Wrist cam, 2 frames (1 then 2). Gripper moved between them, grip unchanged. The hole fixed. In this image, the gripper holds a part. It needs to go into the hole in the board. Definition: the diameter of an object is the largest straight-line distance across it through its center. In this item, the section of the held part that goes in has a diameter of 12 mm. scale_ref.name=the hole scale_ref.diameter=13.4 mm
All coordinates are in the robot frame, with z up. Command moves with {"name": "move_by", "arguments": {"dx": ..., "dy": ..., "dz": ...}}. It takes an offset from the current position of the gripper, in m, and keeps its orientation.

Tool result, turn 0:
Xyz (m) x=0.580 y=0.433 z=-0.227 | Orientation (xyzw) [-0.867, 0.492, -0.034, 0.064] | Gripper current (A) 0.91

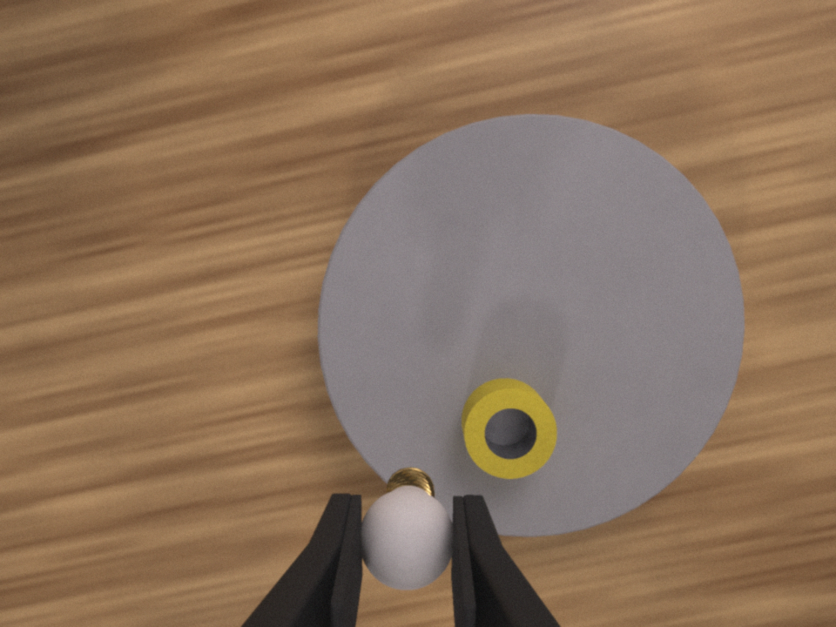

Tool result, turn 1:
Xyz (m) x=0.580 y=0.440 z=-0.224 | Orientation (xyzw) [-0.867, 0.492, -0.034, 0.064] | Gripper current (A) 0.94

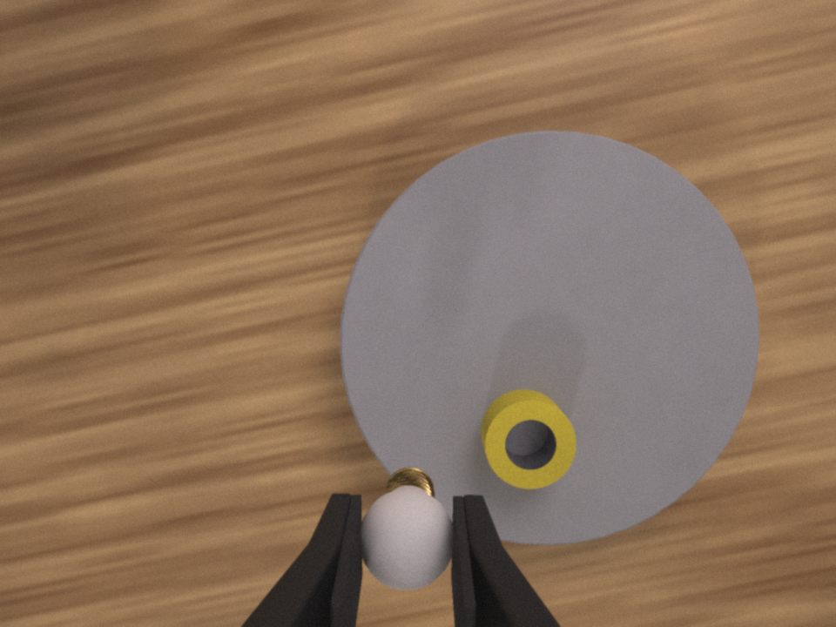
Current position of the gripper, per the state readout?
x=0.580 y=0.440 z=-0.224

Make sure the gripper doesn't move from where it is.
{"name": "move_by", "arguments": {"dx": 0.000, "dy": 0.000, "dz": 0.000}}
